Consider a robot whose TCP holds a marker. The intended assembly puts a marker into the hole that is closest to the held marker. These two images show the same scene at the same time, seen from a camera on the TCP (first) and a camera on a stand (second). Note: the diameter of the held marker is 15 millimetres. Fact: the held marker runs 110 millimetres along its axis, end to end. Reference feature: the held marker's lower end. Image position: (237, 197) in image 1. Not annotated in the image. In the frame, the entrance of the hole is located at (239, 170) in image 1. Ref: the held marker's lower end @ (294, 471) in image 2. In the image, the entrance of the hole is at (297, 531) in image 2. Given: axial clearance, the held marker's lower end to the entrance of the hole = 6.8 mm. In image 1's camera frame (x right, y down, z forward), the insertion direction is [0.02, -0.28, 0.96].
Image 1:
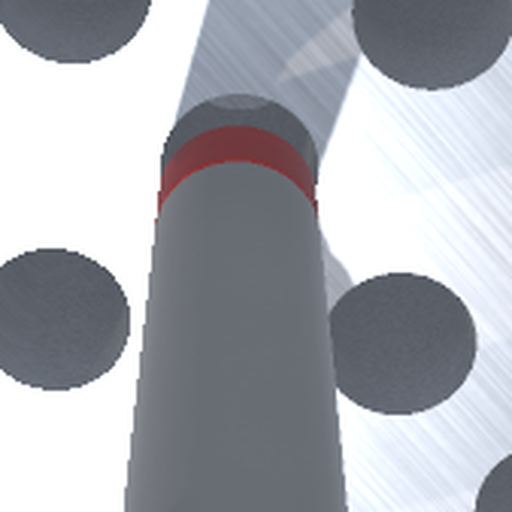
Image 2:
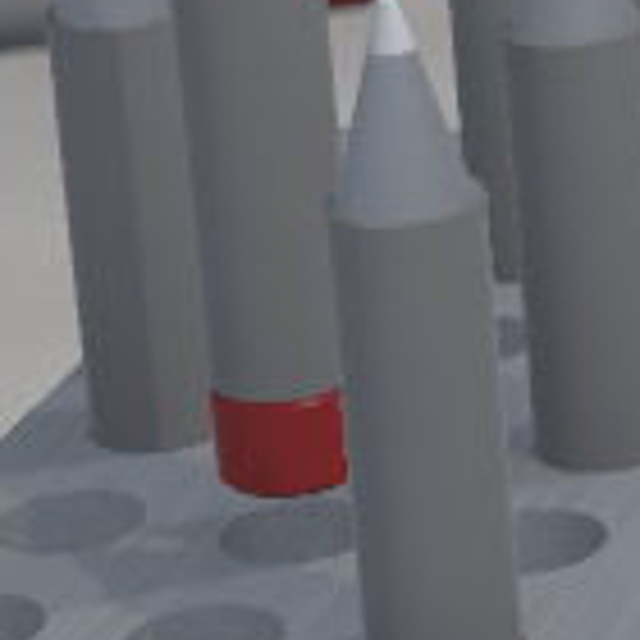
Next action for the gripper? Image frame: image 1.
It's lined up and straight, so guide it straight in.
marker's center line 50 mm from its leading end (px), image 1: (235, 448)
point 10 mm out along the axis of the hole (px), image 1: (238, 207)
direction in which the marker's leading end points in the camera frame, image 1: [0.01, -0.28, 0.96]
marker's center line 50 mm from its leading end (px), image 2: (249, 12)
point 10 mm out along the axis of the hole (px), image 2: (288, 442)
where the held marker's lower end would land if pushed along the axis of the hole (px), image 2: (300, 531)
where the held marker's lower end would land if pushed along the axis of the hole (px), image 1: (237, 172)
